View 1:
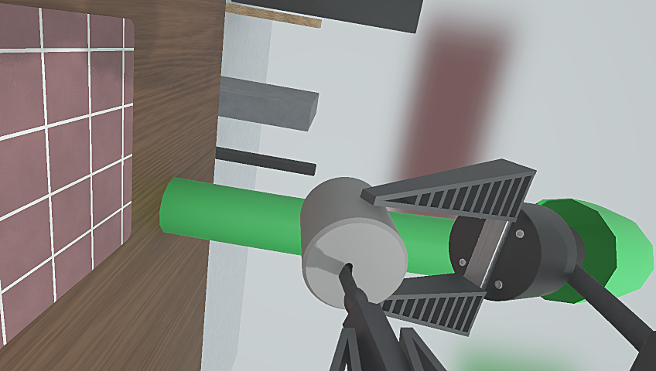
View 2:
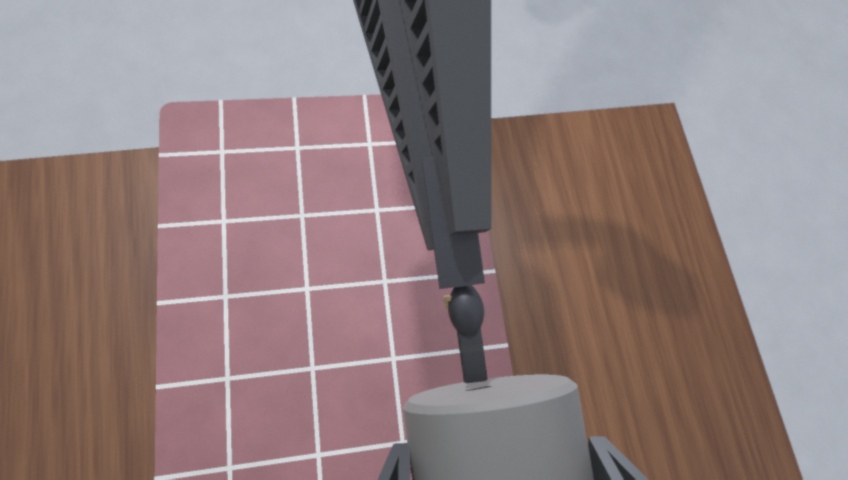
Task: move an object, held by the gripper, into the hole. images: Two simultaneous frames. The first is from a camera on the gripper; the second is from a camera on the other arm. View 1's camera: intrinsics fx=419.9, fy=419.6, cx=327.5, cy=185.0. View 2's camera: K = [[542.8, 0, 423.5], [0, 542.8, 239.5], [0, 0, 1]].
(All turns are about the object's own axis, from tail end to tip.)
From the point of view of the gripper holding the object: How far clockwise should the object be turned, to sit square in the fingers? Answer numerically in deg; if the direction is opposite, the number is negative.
-24
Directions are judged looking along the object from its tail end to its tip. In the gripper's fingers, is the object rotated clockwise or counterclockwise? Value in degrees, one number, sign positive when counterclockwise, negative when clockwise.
-24
